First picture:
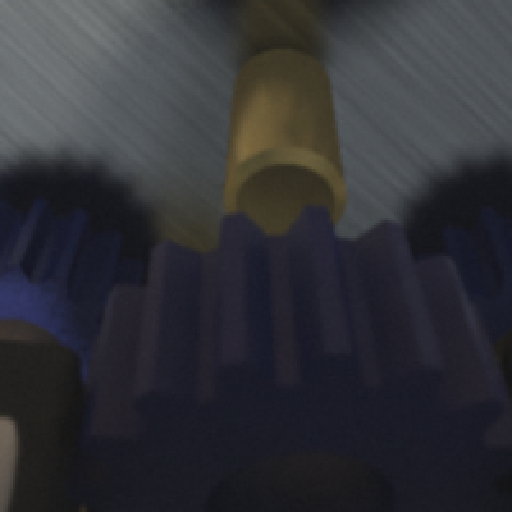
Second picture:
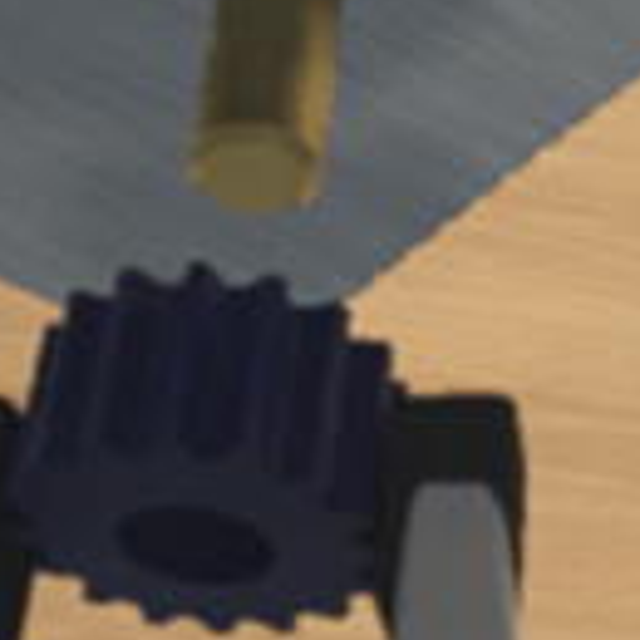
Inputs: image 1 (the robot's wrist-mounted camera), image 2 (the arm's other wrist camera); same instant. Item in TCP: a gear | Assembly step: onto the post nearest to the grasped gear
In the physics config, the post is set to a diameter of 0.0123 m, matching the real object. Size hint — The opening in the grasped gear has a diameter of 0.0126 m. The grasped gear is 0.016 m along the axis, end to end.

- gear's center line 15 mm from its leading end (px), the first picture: (300, 503)
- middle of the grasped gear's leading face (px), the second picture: (223, 378)
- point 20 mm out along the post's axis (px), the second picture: (228, 364)
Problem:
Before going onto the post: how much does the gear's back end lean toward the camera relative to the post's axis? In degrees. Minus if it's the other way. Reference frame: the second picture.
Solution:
0.1
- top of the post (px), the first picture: (285, 205)
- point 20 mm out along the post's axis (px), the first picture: (288, 336)
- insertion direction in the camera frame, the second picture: [-0.05, -0.83, 0.55]
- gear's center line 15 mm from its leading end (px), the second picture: (196, 539)
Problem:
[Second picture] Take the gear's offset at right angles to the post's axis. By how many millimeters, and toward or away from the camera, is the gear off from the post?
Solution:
0.8 mm toward the camera.
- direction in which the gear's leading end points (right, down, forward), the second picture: [0.00, -0.83, 0.56]
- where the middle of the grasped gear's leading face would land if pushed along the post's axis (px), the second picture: (250, 172)
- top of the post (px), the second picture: (253, 178)
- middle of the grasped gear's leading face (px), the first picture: (288, 359)
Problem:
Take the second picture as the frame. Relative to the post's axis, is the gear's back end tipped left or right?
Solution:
left
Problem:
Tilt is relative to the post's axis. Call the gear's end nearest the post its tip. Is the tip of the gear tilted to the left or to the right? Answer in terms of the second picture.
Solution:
The tip is tilted to the right.
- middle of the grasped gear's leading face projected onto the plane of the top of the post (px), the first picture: (285, 213)
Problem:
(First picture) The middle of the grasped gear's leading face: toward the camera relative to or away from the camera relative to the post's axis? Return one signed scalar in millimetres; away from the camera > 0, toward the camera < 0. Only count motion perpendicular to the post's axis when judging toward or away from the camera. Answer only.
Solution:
0.9
